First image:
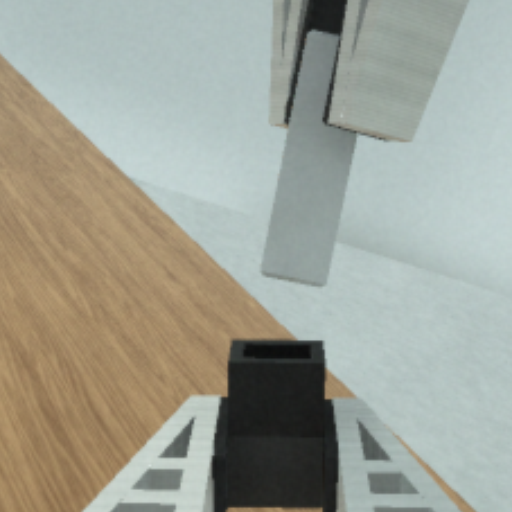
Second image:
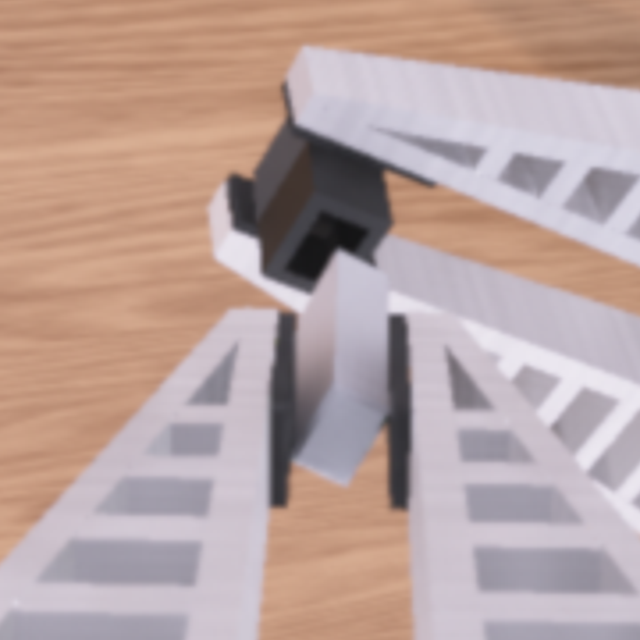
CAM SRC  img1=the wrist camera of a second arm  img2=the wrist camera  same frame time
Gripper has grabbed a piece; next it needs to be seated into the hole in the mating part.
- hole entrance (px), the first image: (277, 350)
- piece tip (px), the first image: (291, 281)
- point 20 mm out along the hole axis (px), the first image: (279, 221)
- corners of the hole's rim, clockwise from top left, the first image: (244, 343), (309, 344), (311, 358), (243, 357)
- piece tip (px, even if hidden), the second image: (343, 294)
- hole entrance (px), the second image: (326, 250)
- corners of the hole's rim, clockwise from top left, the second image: (321, 210), (371, 230), (332, 289), (283, 270)
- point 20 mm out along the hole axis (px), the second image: (340, 353)
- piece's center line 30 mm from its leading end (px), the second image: (340, 410)
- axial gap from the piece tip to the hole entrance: 11.1 mm
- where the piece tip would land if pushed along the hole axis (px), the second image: (335, 239)
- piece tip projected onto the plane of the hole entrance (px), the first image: (290, 351)
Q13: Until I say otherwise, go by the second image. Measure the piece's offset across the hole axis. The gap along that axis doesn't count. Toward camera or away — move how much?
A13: 1.6 mm away from the camera.
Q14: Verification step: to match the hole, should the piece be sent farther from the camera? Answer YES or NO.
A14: YES
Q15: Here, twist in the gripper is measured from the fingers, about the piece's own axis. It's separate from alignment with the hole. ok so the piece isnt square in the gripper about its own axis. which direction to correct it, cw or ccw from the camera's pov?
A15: ccw
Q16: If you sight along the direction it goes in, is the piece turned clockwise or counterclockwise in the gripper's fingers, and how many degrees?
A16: Clockwise, 27 degrees
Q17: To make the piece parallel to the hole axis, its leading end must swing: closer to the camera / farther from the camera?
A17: closer
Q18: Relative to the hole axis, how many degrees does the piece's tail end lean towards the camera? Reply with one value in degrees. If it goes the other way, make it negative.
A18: 15
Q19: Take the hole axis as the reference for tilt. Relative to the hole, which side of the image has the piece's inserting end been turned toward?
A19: Right
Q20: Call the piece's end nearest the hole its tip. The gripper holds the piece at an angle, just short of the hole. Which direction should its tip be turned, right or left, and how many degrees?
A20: Left, 4 degrees
